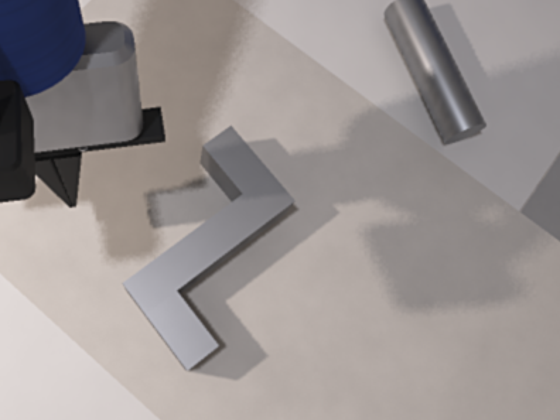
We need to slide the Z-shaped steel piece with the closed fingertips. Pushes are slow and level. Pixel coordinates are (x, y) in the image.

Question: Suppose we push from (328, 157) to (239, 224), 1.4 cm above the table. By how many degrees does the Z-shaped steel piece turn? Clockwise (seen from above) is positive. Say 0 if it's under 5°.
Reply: 0
